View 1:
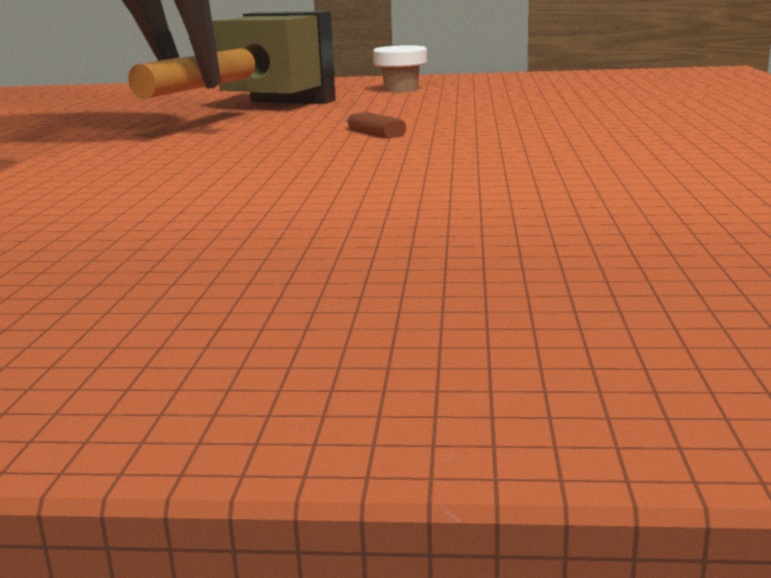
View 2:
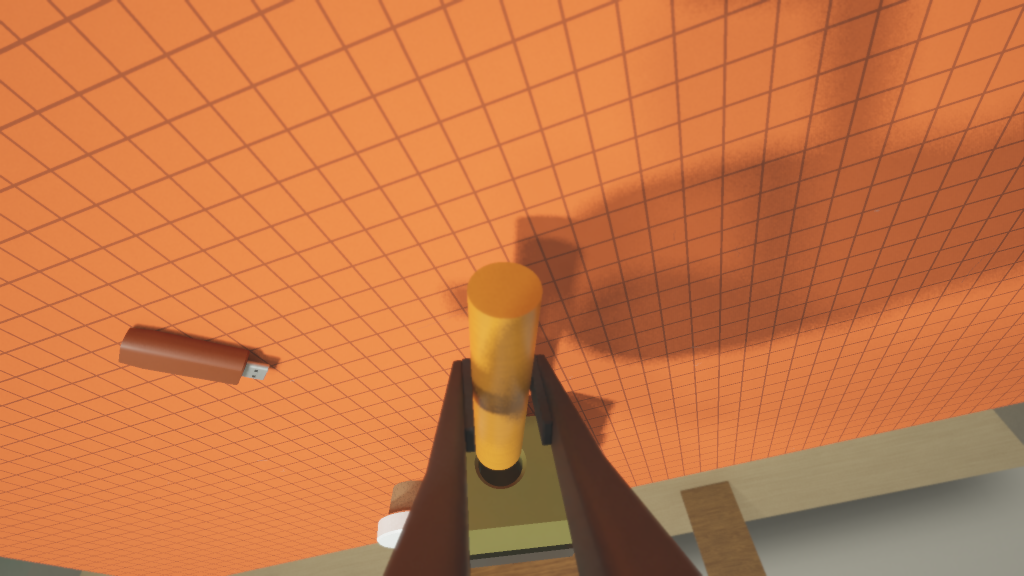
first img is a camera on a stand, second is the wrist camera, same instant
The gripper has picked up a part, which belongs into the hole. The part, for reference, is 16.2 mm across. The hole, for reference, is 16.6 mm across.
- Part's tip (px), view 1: x=242, y=63
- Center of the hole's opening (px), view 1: x=255, y=61
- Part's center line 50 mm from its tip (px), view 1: x=186, y=73
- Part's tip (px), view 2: x=498, y=446
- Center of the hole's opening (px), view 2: x=500, y=462
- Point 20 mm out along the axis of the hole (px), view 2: x=501, y=439
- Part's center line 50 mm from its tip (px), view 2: x=501, y=372
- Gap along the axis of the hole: 14.6 mm
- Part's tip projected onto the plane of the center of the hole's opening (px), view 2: x=498, y=462
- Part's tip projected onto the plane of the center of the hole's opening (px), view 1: x=257, y=60

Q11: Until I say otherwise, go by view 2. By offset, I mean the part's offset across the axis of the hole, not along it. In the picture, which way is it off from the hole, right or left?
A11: left

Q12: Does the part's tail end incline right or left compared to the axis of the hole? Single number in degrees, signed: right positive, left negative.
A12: 0

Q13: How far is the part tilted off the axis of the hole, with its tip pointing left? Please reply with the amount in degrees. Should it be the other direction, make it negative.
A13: 0

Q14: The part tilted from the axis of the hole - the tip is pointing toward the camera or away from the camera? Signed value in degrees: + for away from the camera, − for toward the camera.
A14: +1

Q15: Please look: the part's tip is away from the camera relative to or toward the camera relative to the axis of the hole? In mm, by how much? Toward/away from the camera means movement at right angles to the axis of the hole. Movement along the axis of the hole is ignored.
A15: Toward, 0.3 mm

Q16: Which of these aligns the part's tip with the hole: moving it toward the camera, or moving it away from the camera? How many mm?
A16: Away, 0.3 mm

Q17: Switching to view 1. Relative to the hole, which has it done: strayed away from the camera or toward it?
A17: toward

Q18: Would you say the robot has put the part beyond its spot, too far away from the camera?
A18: No
